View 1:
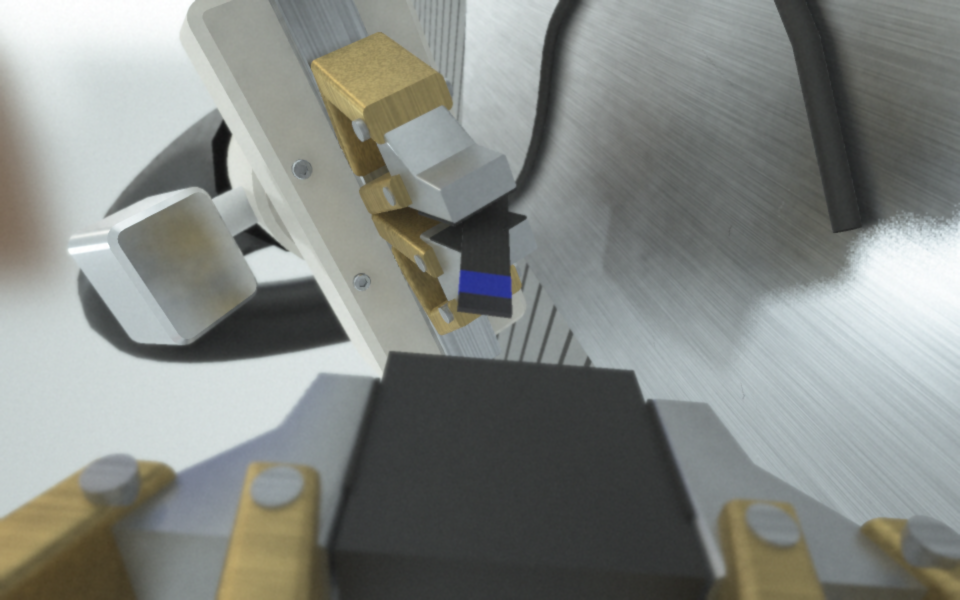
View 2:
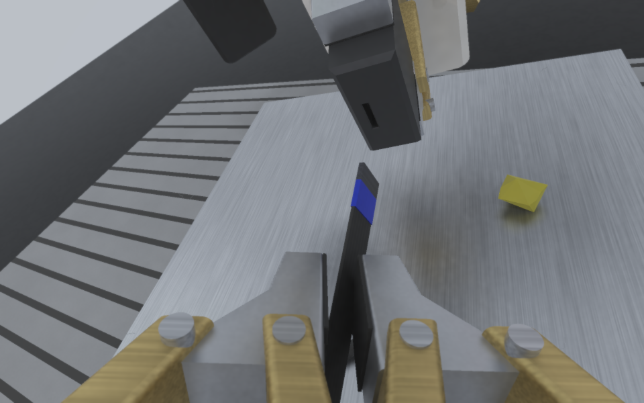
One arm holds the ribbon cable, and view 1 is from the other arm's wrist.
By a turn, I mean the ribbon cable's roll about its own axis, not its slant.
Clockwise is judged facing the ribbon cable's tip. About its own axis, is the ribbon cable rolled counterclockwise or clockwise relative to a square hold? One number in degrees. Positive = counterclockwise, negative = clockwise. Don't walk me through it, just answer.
-30
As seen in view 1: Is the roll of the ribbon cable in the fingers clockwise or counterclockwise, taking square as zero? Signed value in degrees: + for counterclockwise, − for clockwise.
-30
